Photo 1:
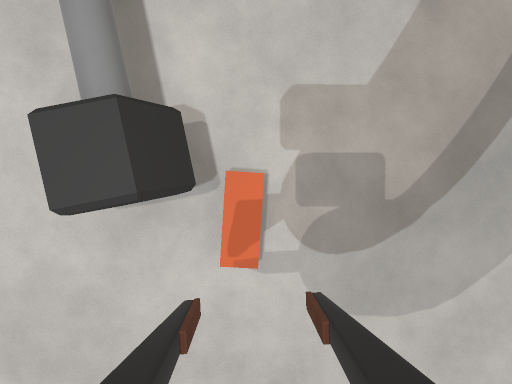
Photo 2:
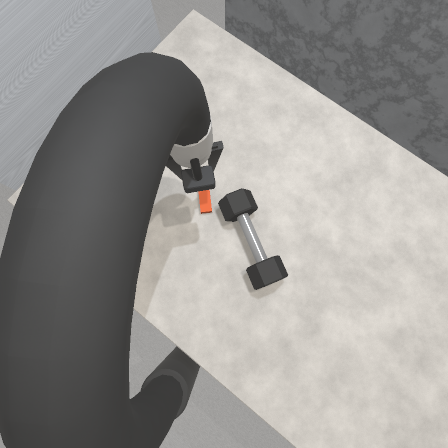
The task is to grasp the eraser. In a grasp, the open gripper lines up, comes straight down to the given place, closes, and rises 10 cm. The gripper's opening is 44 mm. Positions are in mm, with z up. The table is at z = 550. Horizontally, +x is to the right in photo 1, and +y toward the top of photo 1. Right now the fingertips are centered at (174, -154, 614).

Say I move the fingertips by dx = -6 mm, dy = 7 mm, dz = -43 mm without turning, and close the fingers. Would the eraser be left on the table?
Yes.
